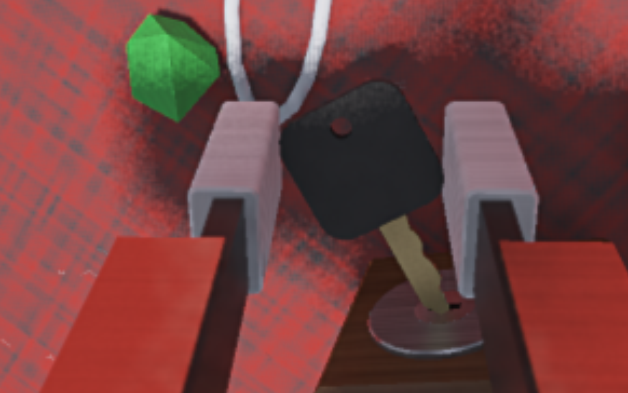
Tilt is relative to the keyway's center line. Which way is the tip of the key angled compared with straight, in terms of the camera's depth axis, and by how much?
Toward the camera, 5°
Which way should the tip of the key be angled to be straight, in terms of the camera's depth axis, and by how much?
Away from the camera, 5°
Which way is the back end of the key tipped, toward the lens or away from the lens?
Away from the lens
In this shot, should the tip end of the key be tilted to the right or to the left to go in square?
It should be tilted to the left.
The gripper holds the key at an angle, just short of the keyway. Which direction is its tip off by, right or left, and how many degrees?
Right, 15 degrees
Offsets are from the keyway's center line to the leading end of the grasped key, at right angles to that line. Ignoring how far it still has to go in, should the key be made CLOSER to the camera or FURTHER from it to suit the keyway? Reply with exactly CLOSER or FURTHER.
FURTHER
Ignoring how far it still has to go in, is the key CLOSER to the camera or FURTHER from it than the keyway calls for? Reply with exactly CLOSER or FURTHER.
CLOSER
